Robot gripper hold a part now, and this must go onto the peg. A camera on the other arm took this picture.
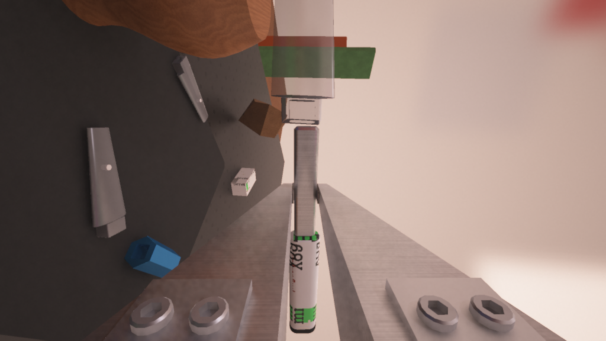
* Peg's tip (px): (306, 126)
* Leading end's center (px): (301, 121)
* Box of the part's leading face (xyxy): [281, 118, 321, 125]
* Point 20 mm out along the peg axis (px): (307, 77)
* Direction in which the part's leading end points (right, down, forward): [-0.01, 0.91, 0.41]
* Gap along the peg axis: 0.1 mm
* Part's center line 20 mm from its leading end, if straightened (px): (302, 76)
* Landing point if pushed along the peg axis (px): (301, 121)
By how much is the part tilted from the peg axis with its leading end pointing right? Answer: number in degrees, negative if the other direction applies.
0
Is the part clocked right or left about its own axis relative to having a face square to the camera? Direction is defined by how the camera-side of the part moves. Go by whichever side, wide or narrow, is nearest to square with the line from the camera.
Left
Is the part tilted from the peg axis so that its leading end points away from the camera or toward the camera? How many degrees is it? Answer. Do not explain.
0°
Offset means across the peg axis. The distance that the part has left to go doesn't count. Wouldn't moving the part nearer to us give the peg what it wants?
Yes
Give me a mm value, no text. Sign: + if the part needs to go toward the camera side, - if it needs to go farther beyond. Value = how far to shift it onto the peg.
8.6
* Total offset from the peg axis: 8.9 mm
